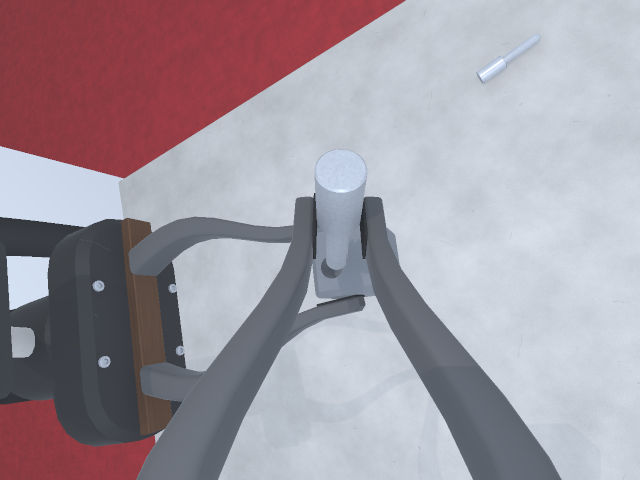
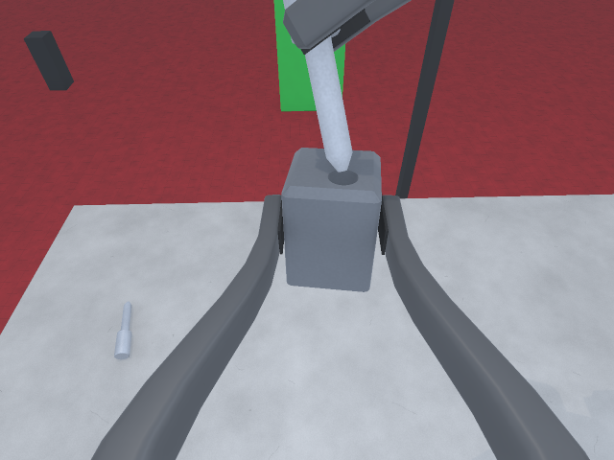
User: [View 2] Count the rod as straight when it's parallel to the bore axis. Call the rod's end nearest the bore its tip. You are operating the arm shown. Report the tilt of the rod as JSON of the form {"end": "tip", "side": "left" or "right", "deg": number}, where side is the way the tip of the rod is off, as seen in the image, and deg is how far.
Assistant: {"end": "tip", "side": "right", "deg": 14}

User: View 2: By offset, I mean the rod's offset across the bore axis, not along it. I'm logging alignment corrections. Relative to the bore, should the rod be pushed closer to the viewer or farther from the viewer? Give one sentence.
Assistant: It should be pushed closer to the viewer.

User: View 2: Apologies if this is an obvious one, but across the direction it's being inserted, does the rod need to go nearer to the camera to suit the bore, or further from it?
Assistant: nearer

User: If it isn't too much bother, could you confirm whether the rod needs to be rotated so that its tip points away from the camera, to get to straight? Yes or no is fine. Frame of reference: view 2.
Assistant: Yes

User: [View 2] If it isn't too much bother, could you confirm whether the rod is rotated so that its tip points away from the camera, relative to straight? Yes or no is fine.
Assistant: No
